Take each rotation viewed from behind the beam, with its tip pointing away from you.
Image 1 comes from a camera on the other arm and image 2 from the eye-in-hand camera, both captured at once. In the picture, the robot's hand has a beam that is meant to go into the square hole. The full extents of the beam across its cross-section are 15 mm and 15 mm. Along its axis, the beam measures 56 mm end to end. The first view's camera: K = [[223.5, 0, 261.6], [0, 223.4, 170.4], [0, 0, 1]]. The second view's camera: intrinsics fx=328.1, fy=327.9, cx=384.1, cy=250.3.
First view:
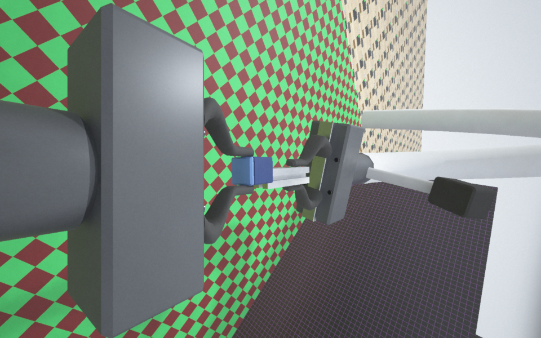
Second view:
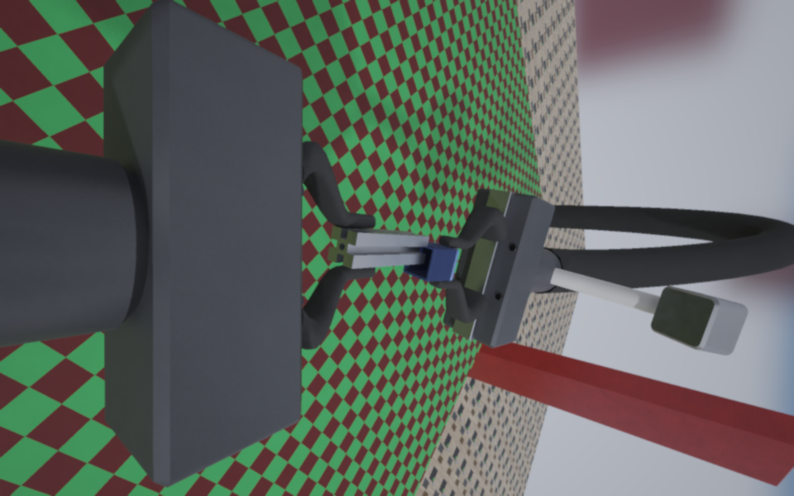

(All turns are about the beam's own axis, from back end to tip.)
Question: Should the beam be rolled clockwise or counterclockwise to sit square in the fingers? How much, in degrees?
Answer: Counterclockwise, 12.6 degrees
